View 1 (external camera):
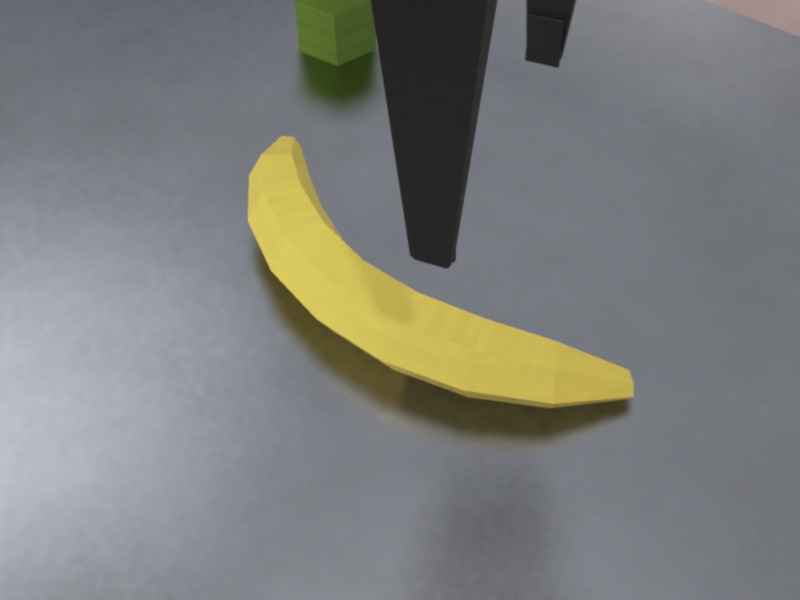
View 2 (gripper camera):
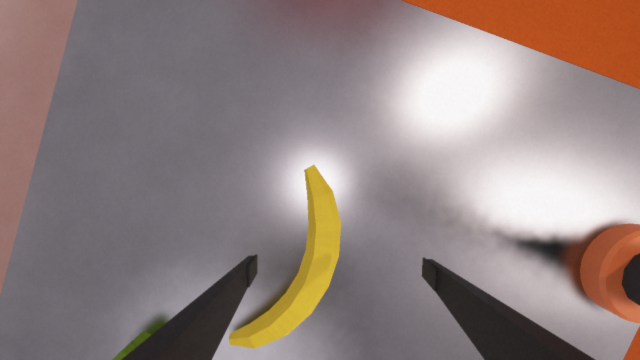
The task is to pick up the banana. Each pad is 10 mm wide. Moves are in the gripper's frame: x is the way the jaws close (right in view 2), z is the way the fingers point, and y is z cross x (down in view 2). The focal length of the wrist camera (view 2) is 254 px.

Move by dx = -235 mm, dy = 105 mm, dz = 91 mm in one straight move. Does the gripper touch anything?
No.
